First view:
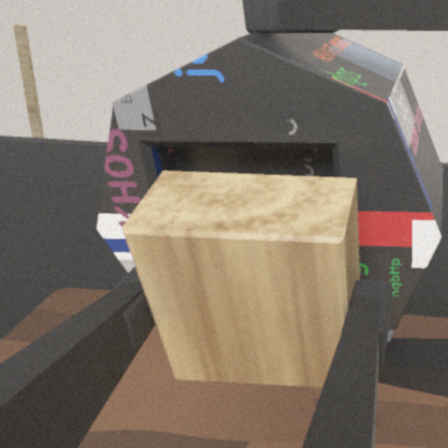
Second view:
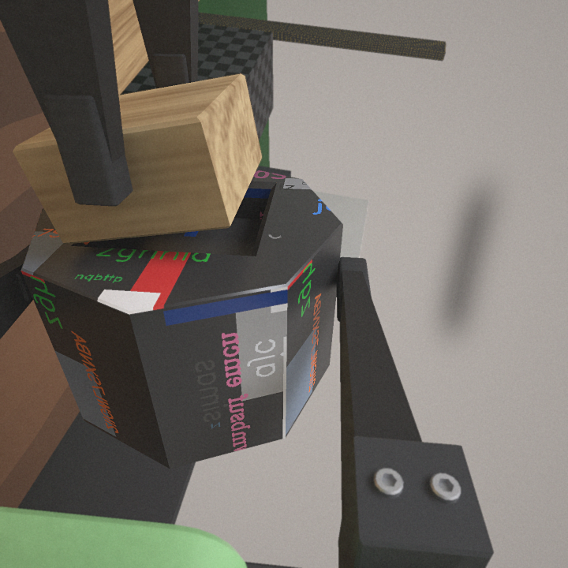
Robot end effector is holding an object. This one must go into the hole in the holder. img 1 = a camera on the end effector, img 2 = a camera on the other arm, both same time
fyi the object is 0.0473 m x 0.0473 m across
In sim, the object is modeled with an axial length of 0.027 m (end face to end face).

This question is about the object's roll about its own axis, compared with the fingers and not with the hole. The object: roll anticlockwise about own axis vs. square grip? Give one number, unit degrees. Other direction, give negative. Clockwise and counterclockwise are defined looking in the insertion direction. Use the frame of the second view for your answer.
0
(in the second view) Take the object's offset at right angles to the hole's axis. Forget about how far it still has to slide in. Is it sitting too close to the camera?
Yes
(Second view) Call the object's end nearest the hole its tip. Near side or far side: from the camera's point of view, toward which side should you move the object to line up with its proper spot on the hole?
Far side
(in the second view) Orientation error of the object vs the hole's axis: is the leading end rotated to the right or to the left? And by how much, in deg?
Right, 10 degrees
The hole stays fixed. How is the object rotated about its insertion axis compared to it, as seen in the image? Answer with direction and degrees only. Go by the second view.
clockwise 2 degrees
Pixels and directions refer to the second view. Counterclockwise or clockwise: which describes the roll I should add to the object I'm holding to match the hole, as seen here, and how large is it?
Counterclockwise, 2°.
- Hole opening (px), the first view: (250, 237)
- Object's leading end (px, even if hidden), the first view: (272, 252)
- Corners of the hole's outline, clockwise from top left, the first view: (147, 148), (331, 150), (341, 314), (183, 309)
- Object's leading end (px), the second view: (174, 198)
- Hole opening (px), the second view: (188, 209)
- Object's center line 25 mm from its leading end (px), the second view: (144, 113)
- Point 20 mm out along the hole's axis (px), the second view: (180, 148)
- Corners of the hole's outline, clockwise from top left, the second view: (142, 178), (270, 184), (250, 252), (81, 242)
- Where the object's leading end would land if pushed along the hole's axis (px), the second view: (177, 220)
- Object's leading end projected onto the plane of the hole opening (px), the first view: (279, 241)
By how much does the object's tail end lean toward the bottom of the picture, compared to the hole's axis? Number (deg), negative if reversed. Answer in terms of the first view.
10
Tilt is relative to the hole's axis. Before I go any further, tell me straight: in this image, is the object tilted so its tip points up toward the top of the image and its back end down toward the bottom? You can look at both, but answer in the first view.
Yes
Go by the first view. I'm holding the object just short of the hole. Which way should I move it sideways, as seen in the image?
Left.
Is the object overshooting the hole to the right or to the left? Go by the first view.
right
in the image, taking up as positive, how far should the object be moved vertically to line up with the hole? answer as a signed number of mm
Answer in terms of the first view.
+1 mm
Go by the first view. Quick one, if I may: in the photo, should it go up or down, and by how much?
Up, 1 mm
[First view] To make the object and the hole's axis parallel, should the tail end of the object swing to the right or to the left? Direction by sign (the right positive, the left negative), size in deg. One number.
-1
